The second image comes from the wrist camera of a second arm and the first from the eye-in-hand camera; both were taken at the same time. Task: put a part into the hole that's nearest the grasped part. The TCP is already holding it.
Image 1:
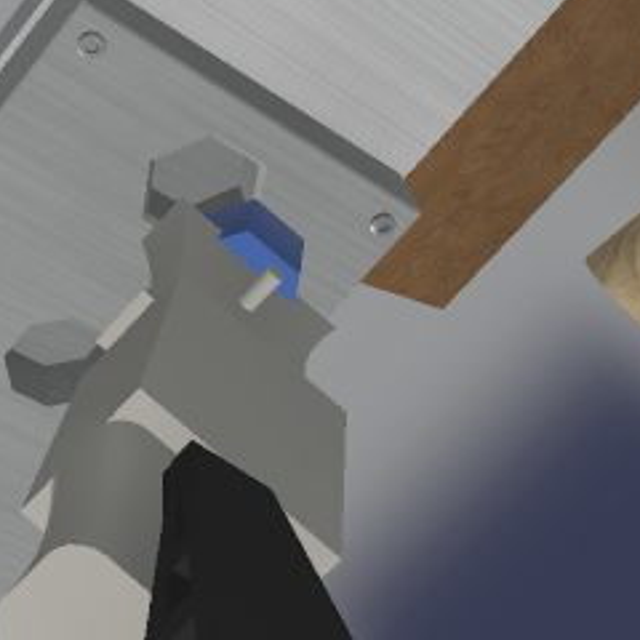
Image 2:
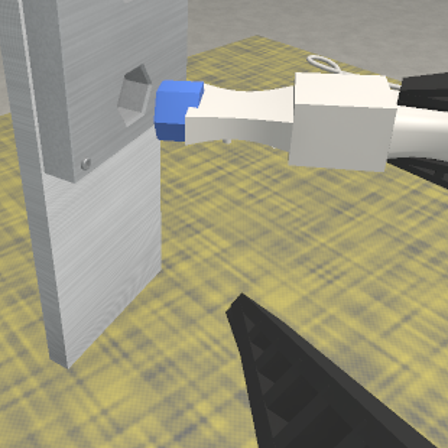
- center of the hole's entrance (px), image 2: (135, 95)
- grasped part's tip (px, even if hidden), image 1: (245, 253)
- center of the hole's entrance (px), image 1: (204, 192)

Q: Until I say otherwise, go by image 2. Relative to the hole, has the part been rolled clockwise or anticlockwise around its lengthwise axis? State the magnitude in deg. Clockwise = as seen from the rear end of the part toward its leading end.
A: 2° clockwise
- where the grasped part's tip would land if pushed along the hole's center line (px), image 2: (126, 101)

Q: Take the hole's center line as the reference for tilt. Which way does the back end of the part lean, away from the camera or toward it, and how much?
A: Away from the camera, 18 degrees.

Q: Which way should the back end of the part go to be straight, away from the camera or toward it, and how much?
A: Toward the camera, 18 degrees.
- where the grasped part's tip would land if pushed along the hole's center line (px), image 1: (230, 206)
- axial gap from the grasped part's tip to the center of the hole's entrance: 14.0 mm
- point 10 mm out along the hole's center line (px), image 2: (158, 101)
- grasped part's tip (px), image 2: (159, 110)

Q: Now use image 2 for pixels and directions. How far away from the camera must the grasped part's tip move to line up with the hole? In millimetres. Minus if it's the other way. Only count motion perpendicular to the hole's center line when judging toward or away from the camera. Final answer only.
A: 5.1

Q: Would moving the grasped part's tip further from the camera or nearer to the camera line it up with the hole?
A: further

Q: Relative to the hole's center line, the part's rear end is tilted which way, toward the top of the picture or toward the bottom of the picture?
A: up
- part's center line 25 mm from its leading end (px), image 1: (228, 324)
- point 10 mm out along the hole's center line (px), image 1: (213, 224)
